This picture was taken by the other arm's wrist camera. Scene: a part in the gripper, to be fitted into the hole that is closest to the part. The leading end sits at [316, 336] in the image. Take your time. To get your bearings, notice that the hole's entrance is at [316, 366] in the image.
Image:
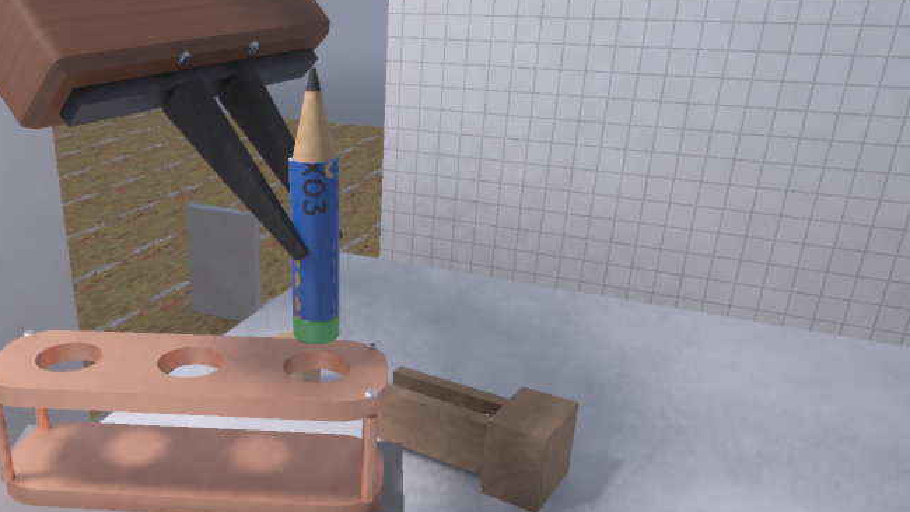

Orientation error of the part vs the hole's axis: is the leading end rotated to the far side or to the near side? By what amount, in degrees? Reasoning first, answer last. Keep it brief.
If it were straight, the part would be seen about 65° from end-on
It's seen about 67° from end-on
Its tail end leans 67 - 65 = 2° to the far side, so its leading end points to the near side
Answer: near side, 2 deg

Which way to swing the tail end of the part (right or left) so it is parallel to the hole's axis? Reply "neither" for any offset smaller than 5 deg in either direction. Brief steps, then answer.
Leading end at [316, 336]
50 mm back along its center line: [314, 196]
If it were straight, that would be at [316, 198]
The difference has a component of 2.1 px left
At about 3.05 px/mm, that's 2.1 / 3.05 = 0.7 mm
Its tail end leans asin(0.7 / 50) = 1° that way, so its leading end points right
Answer: neither

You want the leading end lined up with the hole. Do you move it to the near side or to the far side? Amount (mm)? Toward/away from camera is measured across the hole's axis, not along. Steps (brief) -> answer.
Leading end at [316, 336], hole at [316, 366]
Gap along the axis ≈ 9.5 mm
Pushed straight in, it lands at [316, 360]
Its miss has a component of 6.1 px to the far side
Scale that way ≈ 1.29 px/mm
Offset = 6.1 / 1.29 = 4.7 mm
Answer: near side, 4.7 mm

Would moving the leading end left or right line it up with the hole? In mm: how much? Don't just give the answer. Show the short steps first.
Leading end at [316, 336], hole at [316, 366]
Gap along the axis ≈ 9.5 mm
Pushed straight in, it lands at [316, 360]
Its miss has a component of 0.0 px left
Scale that way ≈ 2.82 px/mm
Offset = 0.0 / 2.82 = 0.0 mm
Answer: 0.0 mm

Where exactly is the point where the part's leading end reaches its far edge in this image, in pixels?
[316, 328]

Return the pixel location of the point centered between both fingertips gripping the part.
[320, 249]

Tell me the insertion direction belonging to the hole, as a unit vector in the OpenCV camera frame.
[0.02, 0.90, 0.43]

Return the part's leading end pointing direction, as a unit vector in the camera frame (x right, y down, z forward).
[0.03, 0.92, 0.39]

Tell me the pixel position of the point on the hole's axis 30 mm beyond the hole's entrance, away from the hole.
[316, 287]
